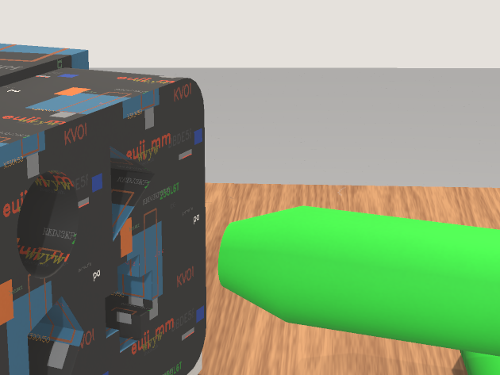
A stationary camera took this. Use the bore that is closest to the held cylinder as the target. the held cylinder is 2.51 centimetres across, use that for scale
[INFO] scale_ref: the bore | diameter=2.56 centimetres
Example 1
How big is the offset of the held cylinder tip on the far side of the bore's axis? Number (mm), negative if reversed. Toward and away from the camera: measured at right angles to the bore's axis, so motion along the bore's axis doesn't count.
1.9
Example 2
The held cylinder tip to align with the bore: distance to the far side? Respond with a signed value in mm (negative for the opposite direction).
-1.9
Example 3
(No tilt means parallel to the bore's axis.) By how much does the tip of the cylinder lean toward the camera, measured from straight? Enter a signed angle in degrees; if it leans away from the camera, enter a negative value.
8°
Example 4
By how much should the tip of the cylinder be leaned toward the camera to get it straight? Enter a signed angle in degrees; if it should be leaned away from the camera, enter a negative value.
-8°
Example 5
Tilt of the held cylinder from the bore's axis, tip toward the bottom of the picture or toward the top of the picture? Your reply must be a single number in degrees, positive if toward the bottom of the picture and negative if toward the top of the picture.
1
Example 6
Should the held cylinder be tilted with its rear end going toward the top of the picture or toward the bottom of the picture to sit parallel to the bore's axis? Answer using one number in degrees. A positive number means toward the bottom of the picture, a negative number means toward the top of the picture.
1
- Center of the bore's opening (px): [48, 224]
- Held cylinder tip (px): [228, 254]
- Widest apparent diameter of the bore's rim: 109 px
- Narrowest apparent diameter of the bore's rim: 60 px
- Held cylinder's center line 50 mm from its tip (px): [465, 287]
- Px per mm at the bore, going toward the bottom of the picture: 4.3
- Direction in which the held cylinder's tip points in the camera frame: [-0.91, -0.12, 0.39]
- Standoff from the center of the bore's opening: 45.9 mm
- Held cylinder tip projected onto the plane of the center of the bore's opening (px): [53, 226]
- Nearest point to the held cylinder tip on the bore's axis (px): [225, 252]
